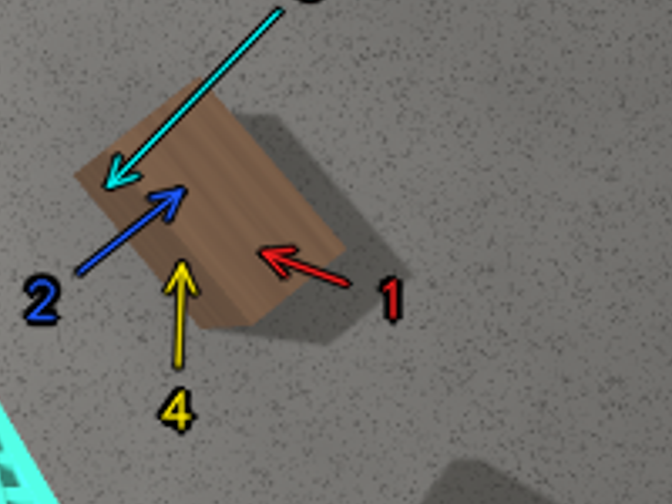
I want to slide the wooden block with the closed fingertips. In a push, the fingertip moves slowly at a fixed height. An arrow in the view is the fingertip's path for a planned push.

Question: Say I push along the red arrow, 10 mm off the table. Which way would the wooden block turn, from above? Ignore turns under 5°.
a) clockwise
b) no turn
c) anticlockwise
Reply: b
